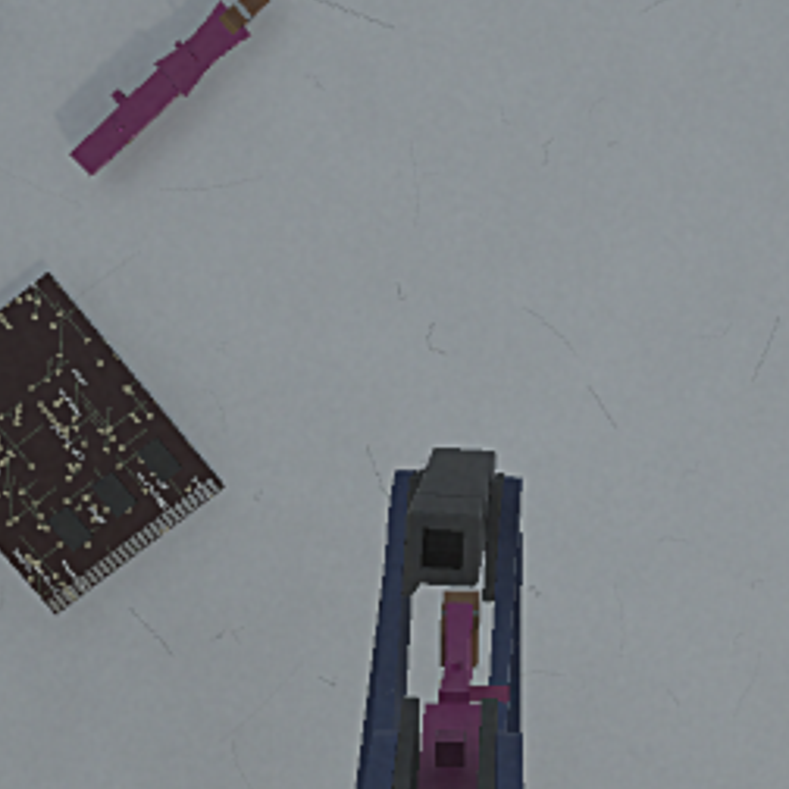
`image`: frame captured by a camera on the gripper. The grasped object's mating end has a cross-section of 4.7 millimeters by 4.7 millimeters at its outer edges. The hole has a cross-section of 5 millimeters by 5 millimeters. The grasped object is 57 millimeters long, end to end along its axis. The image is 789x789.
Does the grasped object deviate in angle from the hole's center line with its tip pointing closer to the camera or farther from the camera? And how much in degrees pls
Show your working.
If it were straight, the grasped object would be seen about 17° from end-on
It's seen about 29° from end-on
Its tail end leans 29 - 17 = 12° farther from the camera, so its tip points closer to the camera
Final answer: Closer, 12 degrees

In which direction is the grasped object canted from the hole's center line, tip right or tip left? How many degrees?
Left, 5 degrees

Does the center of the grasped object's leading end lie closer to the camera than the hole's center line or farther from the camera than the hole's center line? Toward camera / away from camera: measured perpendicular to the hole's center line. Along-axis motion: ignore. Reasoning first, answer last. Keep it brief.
Tip at [461, 605], hole at [442, 550]
Gap along the axis ≈ 2.1 mm
Pushed straight in, it lands at [462, 601]
Its miss has a component of 44.3 px farther from the camera
Scale that way ≈ 7.4 px/mm
Offset = 44.3 / 7.4 = 6.0 mm
Final answer: Farther

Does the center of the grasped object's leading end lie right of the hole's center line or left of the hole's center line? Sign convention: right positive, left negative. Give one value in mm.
4.3
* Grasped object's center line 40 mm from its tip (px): [450, 786]
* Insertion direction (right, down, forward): [0.06, -0.23, 0.97]
